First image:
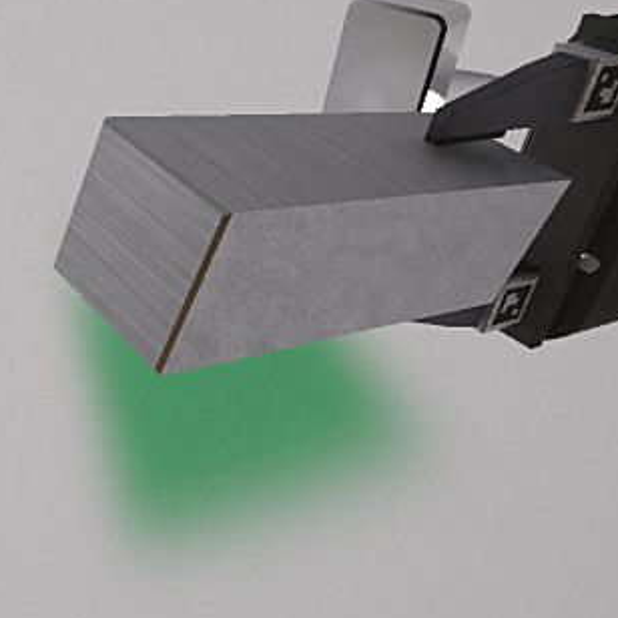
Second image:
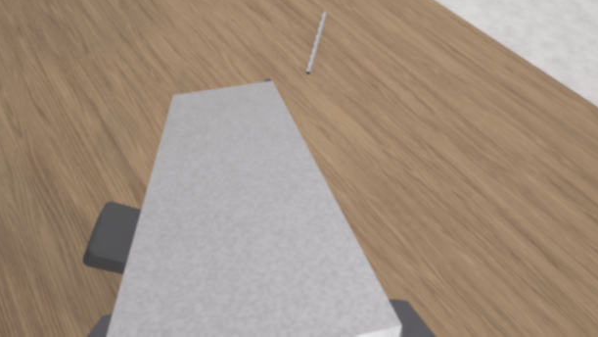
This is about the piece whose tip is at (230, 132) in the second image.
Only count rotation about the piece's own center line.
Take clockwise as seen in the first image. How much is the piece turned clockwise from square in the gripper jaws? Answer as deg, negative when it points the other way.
6
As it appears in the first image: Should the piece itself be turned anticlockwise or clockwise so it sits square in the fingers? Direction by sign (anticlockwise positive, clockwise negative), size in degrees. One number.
6
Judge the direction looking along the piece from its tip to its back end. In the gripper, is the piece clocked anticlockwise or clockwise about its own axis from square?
Clockwise
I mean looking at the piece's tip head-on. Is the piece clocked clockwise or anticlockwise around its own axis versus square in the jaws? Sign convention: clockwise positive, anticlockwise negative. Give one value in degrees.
6
